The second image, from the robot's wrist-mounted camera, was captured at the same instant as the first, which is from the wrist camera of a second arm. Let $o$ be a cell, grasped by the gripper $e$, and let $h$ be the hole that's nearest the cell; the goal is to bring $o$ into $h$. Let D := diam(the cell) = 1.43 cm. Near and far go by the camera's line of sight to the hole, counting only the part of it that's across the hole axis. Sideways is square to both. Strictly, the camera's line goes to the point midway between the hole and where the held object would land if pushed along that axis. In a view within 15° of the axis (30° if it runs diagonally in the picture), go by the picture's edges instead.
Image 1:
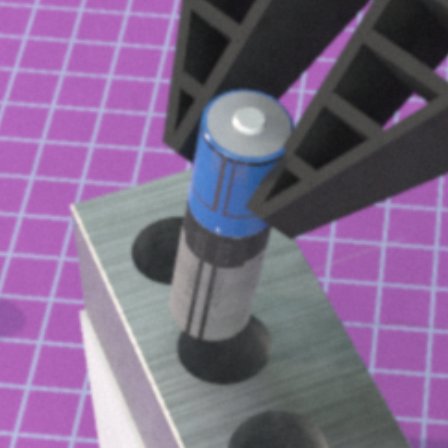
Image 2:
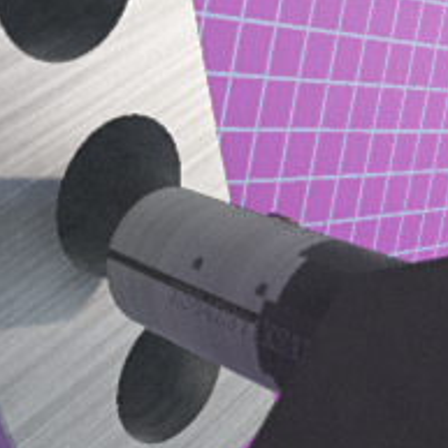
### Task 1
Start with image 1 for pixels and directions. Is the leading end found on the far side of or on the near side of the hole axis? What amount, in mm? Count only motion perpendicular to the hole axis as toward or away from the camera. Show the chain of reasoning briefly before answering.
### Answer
Image 1: leading end at (210, 307), hole at (224, 346)
Image 2: leading end at (165, 256), hole at (121, 197)
Let g be the gap along the axis, d the offset away from image 1's camera, and s the offset to the right in image 1
s ≈ -2.2 mm
In image 1 it looks 6.9 mm out along the axis: 0.61 g + 0.79 d = 6.9
In image 2 it looks 3.9 mm across the axis (down is positive): 0.88 d + 0.47 s = 3.9
Solving: g = 4.1 mm, d = 5.6 mm
Final answer: 5.6 mm to the far side
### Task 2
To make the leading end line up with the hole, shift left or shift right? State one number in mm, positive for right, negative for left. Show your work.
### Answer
Leading end at (210, 307), hole at (224, 346)
Gap along the axis ≈ 4.0 mm
Pushed straight in, it lands at (210, 321)
Its miss has a component of 12.6 px left
Scale that way ≈ 5.73 px/mm
Offset = 12.6 / 5.73 = 2.2 mm
Final answer: +2.2
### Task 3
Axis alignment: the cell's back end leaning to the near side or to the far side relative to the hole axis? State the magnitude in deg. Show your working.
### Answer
Leading end at (210, 307)
50 mm back along its center line: (249, 123)
If it were straight, that would be at (197, 101)
The difference has a component of 21.4 px to the near side
At about 4.6 px/mm, that's 21.4 / 4.6 = 4.7 mm
Its back end leans asin(4.7 / 50) = 5° that way, so its leading end points to the far side
Final answer: 5 degrees to the near side
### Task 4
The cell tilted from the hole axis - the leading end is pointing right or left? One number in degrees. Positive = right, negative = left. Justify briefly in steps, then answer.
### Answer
Leading end at (210, 307)
50 mm back along its center line: (249, 123)
If it were straight, that would be at (197, 101)
The difference has a component of 50.2 px right
At about 6.57 px/mm, that's 50.2 / 6.57 = 7.6 mm
Its back end leans asin(7.6 / 50) = 9° that way, so its leading end points left
Final answer: -9
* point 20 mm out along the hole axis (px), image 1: (220, 271)
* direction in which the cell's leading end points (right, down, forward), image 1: [-0.18, 0.61, 0.77]
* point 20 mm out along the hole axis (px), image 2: (279, 259)
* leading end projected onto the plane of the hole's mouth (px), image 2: (137, 244)
